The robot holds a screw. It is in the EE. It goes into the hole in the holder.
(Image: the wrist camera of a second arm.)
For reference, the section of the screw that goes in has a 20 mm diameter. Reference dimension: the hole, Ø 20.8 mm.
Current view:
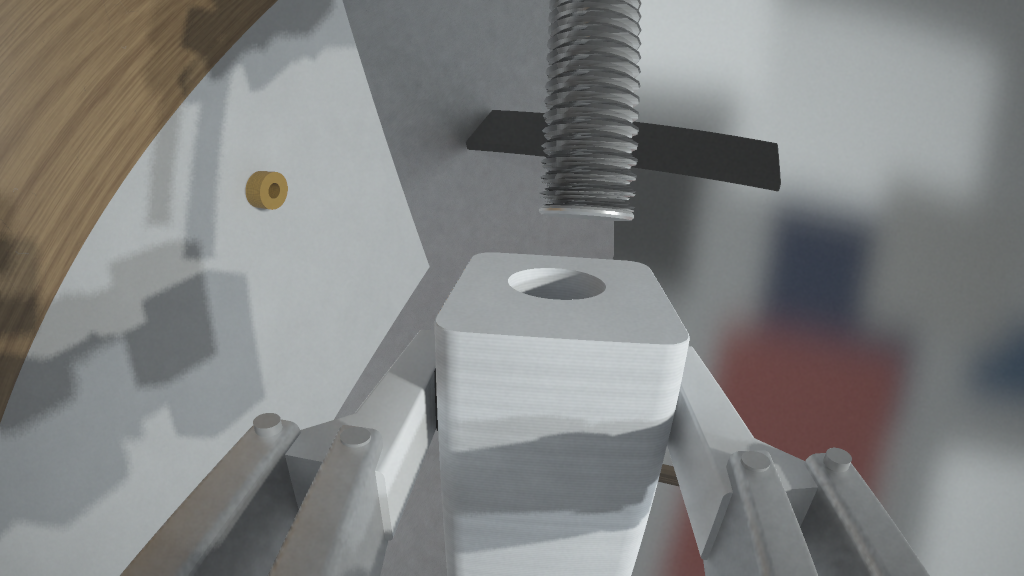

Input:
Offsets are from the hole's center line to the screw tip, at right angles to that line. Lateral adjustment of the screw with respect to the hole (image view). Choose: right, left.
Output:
Left
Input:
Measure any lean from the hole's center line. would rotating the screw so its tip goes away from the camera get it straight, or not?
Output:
yes
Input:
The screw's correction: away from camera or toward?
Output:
Away from the camera.
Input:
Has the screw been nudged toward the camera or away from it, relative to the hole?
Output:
Toward it
